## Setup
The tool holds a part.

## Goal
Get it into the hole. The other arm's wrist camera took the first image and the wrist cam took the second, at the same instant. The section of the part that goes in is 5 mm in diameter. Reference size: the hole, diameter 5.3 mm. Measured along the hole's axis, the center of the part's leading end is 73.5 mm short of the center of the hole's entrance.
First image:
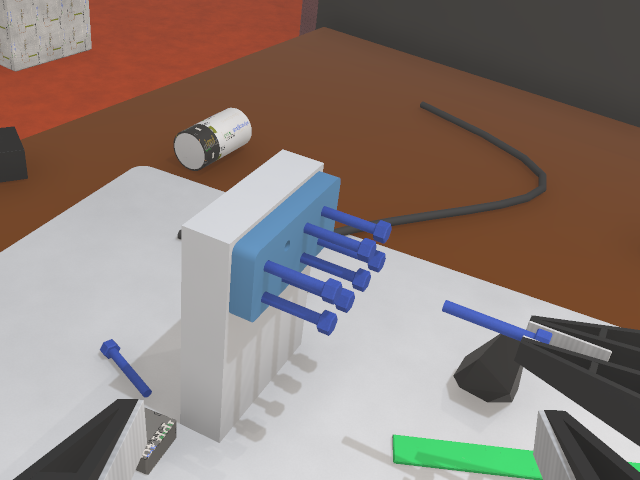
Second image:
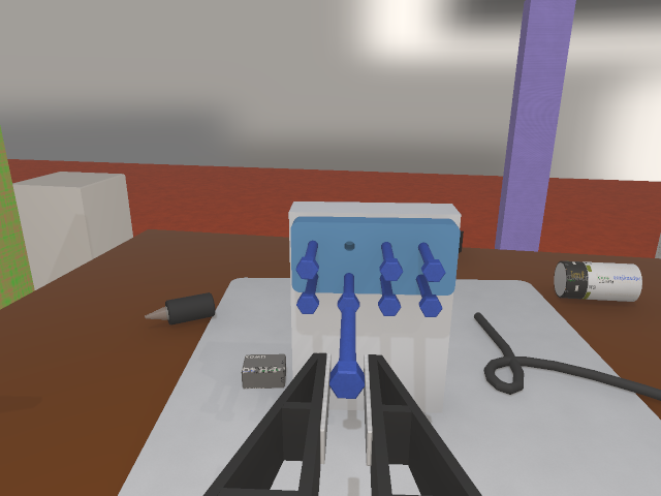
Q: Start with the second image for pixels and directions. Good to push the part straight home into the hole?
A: Yes. It's lined up and straight, so push it straight in.
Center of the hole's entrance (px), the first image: x=287, y=246
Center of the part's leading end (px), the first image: x=444, y=305
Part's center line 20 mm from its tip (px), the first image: x=491, y=323
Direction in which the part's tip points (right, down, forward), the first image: [-0.89, -0.33, 0.33]
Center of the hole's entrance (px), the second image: x=349, y=246
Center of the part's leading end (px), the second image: x=348, y=313
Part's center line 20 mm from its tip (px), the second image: x=347, y=341
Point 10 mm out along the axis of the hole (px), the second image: x=349, y=252
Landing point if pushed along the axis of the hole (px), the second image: x=349, y=246
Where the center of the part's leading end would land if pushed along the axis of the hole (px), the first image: x=287, y=246
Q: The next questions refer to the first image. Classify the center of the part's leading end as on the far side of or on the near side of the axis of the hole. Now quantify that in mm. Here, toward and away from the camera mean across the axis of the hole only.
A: 0 mm
